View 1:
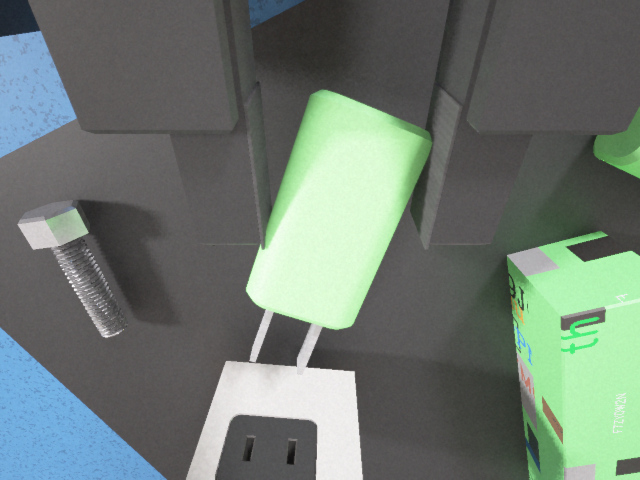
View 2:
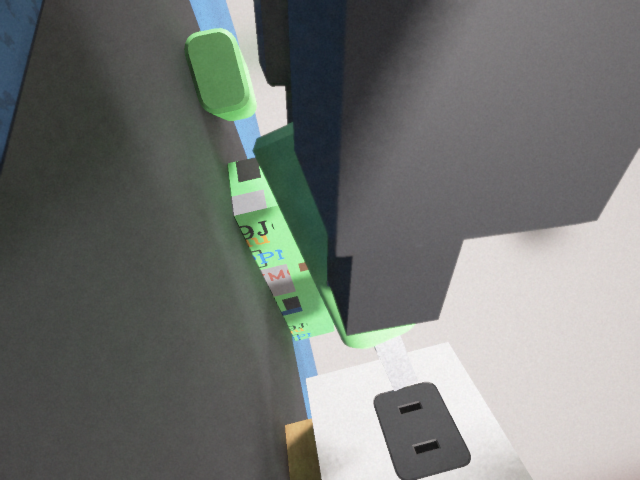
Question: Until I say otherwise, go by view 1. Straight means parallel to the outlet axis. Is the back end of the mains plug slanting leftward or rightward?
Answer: It slants rightward.

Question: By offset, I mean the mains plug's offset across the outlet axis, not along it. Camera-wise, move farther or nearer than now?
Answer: Nearer

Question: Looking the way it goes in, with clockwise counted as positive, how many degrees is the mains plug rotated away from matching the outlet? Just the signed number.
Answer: -1.9

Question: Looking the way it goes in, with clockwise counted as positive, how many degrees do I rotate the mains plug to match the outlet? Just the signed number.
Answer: +1.9

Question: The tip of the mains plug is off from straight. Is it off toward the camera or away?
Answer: toward

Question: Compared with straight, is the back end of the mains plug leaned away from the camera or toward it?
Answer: Away from the camera

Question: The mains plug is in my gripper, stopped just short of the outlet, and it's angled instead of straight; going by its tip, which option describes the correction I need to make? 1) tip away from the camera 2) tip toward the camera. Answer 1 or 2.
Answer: 1

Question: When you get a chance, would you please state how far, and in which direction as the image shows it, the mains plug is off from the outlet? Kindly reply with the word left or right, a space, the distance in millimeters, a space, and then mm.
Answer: right 0.8 mm

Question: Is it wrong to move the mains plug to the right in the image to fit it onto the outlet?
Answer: Yes
